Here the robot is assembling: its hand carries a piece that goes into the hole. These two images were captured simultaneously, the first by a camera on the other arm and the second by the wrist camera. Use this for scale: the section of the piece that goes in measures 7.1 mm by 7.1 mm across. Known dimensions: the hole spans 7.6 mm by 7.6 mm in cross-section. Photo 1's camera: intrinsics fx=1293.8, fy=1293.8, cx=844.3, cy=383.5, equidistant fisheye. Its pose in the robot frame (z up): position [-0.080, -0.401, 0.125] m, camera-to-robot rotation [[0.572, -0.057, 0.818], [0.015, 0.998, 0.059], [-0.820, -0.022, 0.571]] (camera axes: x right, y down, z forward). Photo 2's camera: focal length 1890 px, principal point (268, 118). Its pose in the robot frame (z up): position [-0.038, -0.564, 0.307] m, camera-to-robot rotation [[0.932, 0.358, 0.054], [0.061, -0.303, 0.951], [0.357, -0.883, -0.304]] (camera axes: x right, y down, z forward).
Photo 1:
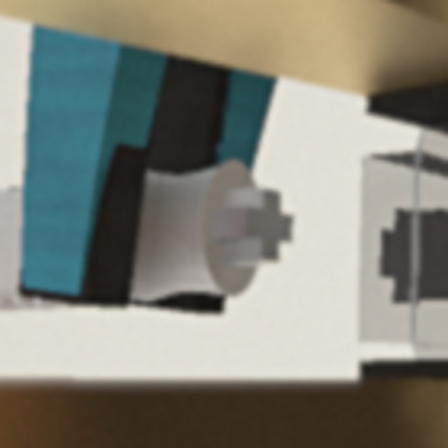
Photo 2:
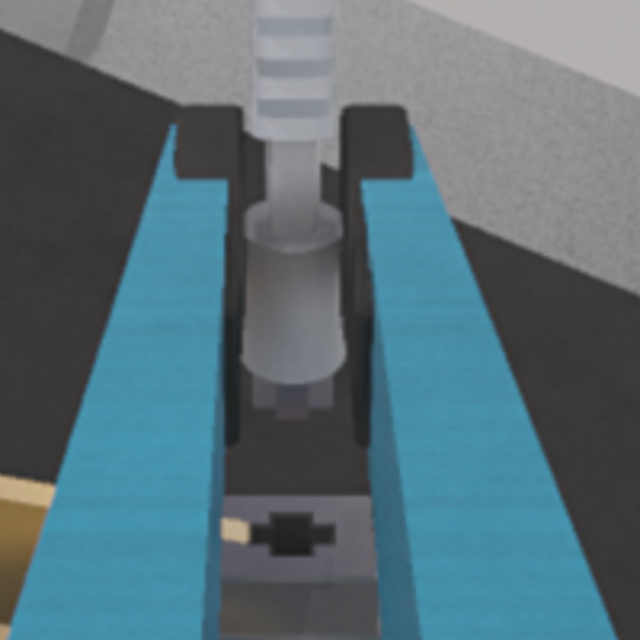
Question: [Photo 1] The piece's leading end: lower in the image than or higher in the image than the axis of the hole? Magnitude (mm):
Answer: Higher, 4 mm
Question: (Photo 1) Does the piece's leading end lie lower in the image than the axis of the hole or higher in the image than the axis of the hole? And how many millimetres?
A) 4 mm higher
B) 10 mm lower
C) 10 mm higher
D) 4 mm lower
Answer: A
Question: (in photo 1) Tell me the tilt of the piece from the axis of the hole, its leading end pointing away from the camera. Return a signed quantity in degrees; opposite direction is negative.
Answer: 0.1
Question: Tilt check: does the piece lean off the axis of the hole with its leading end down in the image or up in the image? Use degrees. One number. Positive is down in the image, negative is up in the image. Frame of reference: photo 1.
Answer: 0.0
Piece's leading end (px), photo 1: (272, 225)
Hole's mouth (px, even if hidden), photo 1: (406, 256)
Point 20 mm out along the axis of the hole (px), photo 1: (236, 266)
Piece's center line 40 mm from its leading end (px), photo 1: (9, 249)
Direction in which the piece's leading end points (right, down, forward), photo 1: [0.97, 0.00, -0.24]
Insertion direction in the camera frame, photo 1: [0.97, 0.00, -0.24]
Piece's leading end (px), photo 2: (292, 401)
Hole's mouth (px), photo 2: (291, 533)
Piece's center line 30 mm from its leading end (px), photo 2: (293, 82)
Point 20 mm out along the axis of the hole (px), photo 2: (292, 340)
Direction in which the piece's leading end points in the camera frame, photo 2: [0.00, 0.95, 0.30]
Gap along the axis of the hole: 16 mm
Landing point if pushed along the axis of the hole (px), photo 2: (291, 554)
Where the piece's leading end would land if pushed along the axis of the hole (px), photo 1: (407, 214)
